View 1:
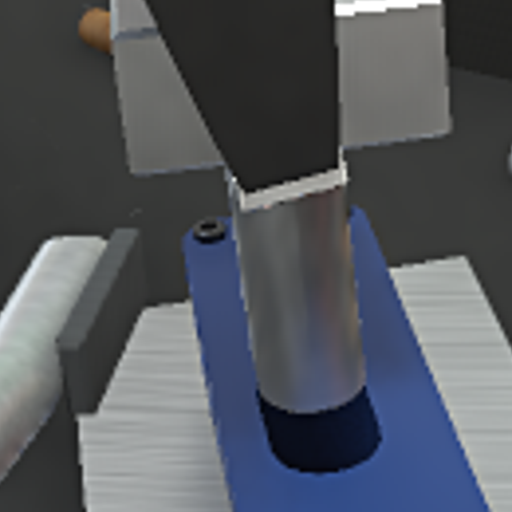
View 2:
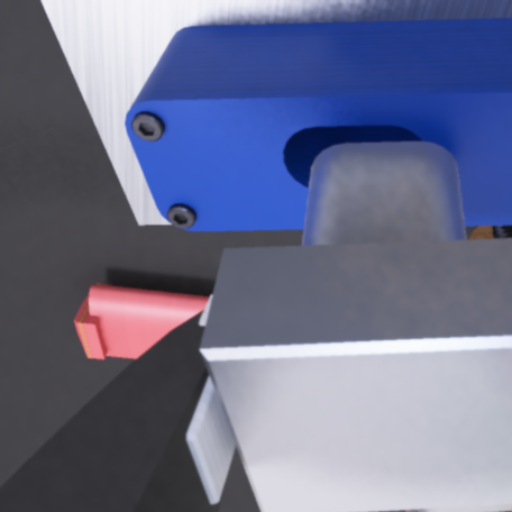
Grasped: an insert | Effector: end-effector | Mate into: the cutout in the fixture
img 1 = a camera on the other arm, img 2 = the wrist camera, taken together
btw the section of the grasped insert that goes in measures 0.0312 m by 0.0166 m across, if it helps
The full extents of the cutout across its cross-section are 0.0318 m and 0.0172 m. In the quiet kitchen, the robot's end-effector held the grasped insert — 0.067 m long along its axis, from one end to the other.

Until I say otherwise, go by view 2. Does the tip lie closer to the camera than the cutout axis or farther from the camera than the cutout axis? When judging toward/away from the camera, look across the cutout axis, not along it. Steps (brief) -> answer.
View 2: tip at (385, 172), cutout at (356, 159)
View 1: tip at (306, 363), cutout at (316, 410)
Let g be the gap along the axis, d the offset away from view 2's camera, and s the offset to the right in view 2
s ≈ 6.5 mm
In view 2 it looks 1.5 mm out along the axis: 0.58 g + 0.81 d - 0.03 s = 1.5
In view 1 it looks 7.7 mm out along the axis: 0.8 g - 0.06 d + 0.6 s = 7.7
Solving: g = 4.7 mm, d = -1.2 mm
=> closer
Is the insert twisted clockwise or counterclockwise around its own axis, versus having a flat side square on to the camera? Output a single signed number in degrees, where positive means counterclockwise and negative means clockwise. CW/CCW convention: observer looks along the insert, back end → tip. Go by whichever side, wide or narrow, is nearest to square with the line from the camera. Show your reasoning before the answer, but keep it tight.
Across its tip, its midline runs from (318, 174) to (451, 170)
Square to the camera, that would run from (317, 171) to (451, 173)
So it's rolled about 3° counterclockwise
=> 3
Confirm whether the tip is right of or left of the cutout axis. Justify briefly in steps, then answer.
Tip at (385, 172), cutout at (356, 159)
Gap along the axis ≈ 4.6 mm
Pushed straight in, it lands at (386, 159)
Its miss has a component of 30.0 px right
Scale that way ≈ 4.62 px/mm
Offset = 30.0 / 4.62 = 6.5 mm
=> right
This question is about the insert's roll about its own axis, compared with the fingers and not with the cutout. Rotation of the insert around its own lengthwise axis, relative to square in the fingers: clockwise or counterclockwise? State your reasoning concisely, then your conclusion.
Across its tip, its midline runs from (318, 174) to (451, 170)
Square in the fingers, that would run from (318, 175) to (451, 168)
So it's rolled about 2° clockwise
=> clockwise
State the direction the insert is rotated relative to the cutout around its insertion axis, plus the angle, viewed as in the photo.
clockwise, 2°
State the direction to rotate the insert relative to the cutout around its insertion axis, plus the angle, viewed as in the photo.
counterclockwise, 2°
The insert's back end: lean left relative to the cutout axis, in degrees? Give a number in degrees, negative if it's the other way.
-3
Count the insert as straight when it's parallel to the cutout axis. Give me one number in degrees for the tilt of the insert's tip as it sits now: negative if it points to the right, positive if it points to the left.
+3°
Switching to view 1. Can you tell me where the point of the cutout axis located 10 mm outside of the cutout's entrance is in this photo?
(310, 359)
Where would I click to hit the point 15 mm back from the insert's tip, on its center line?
(296, 282)
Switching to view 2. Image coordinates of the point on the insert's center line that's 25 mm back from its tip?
(385, 251)
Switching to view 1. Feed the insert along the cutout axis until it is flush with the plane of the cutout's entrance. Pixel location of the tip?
(309, 386)
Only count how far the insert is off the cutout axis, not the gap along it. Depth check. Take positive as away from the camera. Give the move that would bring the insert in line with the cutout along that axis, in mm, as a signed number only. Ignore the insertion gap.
-6.6
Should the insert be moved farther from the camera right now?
No
